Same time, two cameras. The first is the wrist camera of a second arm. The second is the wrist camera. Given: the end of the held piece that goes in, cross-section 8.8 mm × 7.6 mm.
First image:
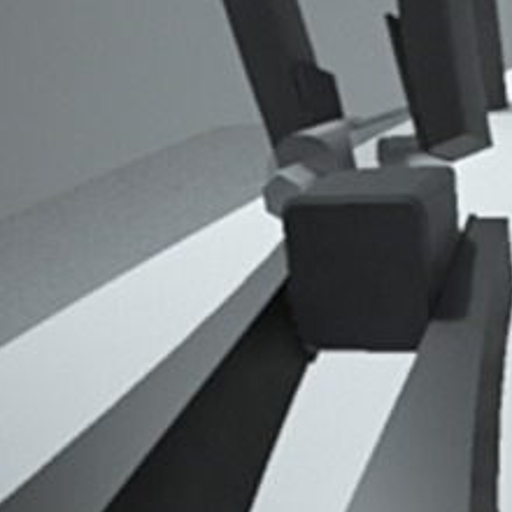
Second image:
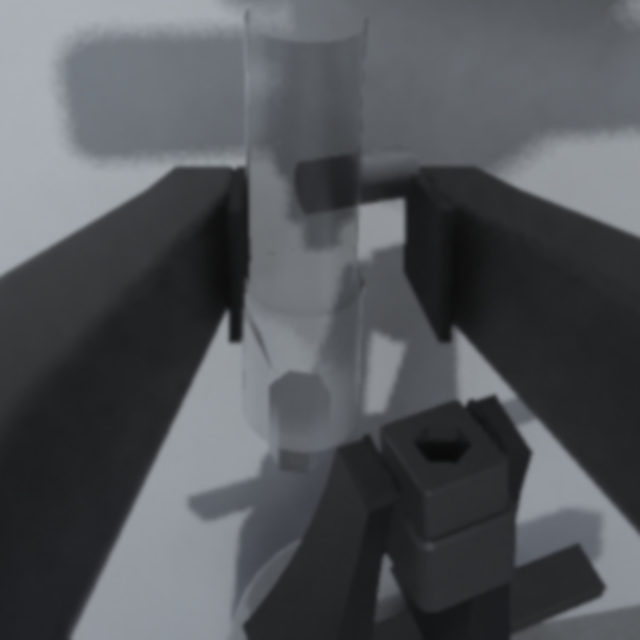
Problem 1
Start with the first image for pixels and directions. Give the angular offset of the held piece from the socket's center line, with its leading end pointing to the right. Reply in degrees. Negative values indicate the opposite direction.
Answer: -5.8

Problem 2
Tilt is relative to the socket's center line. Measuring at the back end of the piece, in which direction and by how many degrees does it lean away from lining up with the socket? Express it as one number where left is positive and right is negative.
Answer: -5.8°

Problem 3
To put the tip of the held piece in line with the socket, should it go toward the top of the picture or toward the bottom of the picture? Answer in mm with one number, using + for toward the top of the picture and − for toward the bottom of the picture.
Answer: -1.1

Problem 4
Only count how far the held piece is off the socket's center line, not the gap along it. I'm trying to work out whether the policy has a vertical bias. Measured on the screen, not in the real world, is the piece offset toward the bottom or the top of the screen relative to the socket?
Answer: Top

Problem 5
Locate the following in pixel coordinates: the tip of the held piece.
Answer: [282, 198]

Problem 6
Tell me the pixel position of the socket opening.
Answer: [410, 220]

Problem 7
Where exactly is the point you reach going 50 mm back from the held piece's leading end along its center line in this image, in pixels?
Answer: [392, 147]

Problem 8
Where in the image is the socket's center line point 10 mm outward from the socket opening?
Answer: [425, 204]

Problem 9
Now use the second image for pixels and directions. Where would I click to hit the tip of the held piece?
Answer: [298, 453]

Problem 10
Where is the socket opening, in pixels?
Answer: [442, 443]

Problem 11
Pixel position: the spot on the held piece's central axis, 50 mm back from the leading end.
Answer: [303, 144]

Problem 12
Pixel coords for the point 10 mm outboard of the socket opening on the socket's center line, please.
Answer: [441, 394]

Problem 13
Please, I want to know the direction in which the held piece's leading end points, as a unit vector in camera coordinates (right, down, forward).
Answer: [0.00, 0.90, 0.44]

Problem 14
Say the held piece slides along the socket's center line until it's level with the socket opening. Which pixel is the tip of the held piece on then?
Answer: [303, 503]

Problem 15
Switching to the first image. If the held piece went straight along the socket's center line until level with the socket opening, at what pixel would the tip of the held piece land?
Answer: [256, 213]

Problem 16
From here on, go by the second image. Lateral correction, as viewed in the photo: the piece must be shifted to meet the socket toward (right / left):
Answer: Right

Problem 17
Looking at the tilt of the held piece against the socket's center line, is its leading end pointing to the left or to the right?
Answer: left

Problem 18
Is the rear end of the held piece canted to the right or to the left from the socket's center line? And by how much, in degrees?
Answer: right, 5.0°
